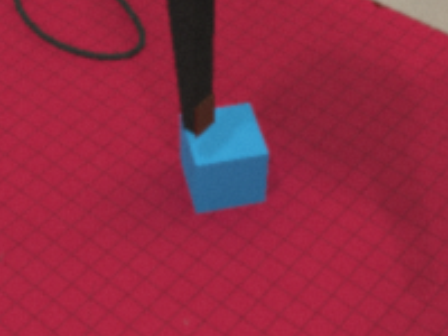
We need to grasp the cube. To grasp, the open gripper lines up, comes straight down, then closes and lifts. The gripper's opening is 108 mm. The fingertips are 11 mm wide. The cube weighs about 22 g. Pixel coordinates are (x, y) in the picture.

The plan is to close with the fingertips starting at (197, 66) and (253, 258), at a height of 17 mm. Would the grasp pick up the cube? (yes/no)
yes
